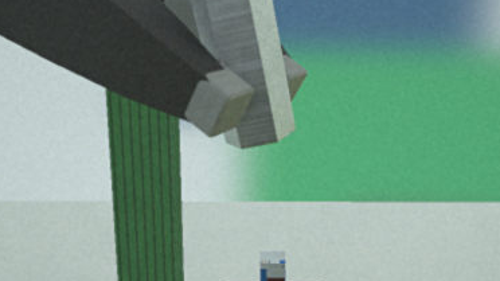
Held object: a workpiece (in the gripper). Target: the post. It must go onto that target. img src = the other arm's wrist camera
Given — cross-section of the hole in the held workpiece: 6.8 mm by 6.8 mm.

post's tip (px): (272, 257)
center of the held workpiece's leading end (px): (260, 137)
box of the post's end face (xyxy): [259, 251, 286, 263]
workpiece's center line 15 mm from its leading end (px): (245, 68)
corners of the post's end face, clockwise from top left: (260, 251), (285, 251), (286, 263), (259, 263)
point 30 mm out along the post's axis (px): (272, 136)
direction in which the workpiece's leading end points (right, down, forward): [0.20, 0.87, 0.45]
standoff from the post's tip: 30.0 mm
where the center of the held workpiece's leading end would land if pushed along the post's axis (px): (262, 257)
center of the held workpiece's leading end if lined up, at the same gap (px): (272, 137)

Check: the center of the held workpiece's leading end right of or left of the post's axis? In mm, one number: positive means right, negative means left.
-2.7

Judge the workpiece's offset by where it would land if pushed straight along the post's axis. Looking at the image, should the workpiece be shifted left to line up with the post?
No

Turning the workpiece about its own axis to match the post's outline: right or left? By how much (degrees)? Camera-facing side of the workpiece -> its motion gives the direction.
1.0 deg right

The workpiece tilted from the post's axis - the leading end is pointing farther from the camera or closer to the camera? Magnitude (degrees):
1.9 deg farther

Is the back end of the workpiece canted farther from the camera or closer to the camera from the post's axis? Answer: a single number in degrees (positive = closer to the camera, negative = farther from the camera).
1.9

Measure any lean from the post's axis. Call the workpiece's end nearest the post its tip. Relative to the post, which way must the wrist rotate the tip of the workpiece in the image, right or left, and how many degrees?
Left, 11.4 degrees

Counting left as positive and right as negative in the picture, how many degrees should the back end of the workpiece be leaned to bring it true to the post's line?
-11.4°
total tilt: 11.5 deg
